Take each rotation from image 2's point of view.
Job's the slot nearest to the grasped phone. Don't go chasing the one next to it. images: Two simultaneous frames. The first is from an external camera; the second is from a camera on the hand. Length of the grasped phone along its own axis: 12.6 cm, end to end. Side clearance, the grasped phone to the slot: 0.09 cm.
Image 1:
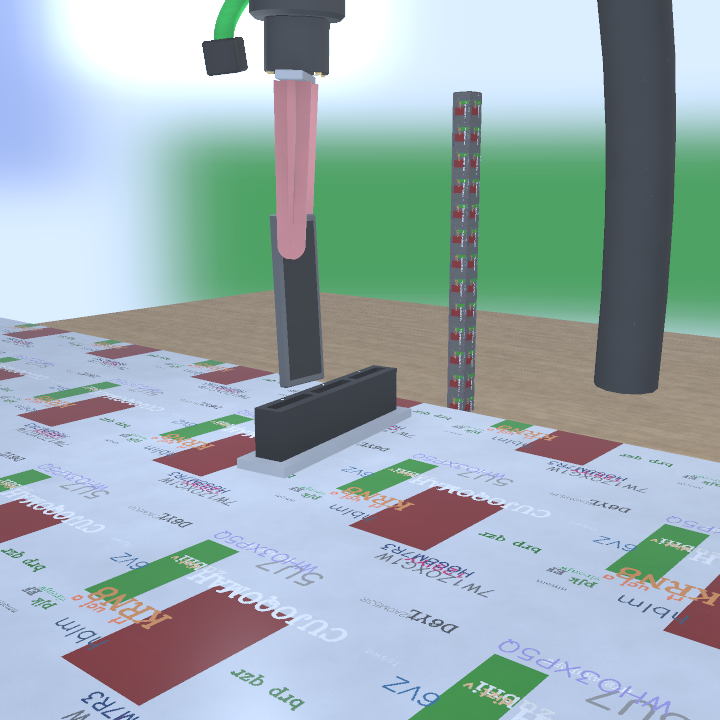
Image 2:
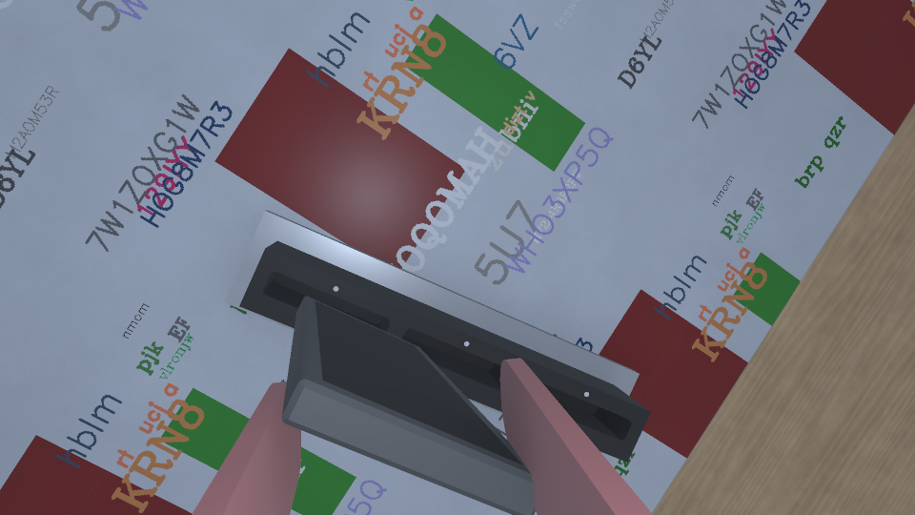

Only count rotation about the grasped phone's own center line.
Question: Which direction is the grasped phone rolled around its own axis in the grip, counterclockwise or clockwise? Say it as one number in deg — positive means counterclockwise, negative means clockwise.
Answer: -31
